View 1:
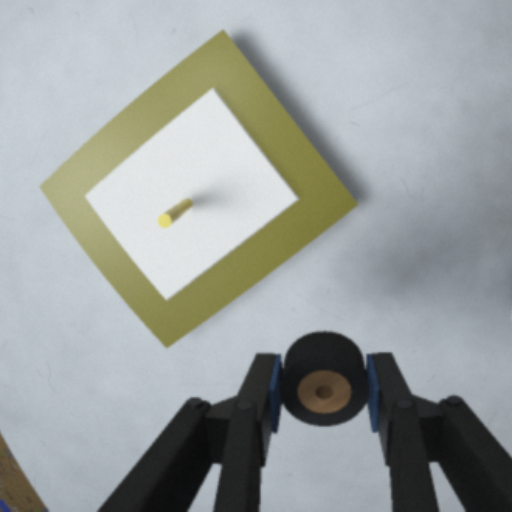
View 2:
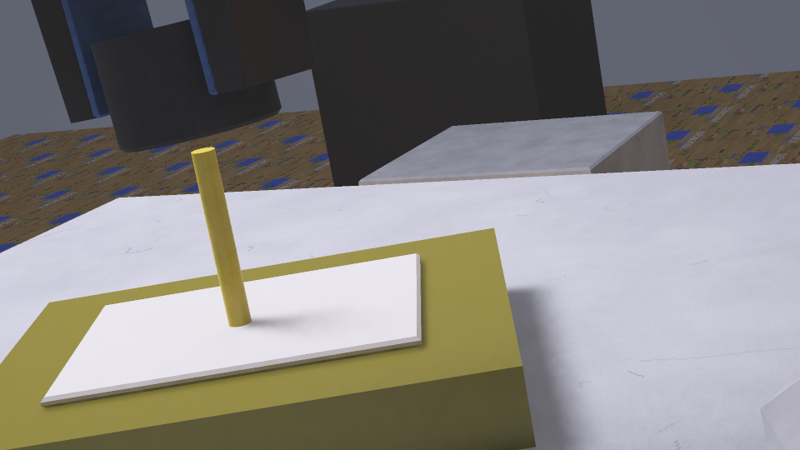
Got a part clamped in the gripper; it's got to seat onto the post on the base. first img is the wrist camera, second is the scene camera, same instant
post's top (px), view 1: (164,221)
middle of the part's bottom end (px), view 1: (324,365)
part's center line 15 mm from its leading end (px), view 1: (324,383)
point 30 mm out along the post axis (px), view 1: (142,237)
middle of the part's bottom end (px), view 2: (202,131)
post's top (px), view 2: (202,150)
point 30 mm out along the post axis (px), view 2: (177,33)
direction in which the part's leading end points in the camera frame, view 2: [0.24, 0.96, 0.17]
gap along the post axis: 18.9 mm
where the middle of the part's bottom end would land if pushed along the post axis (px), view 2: (222,225)
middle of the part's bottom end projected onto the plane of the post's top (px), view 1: (319,344)
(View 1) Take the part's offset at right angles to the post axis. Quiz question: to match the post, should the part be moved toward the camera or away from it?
Toward it
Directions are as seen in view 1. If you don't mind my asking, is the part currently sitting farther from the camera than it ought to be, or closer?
farther
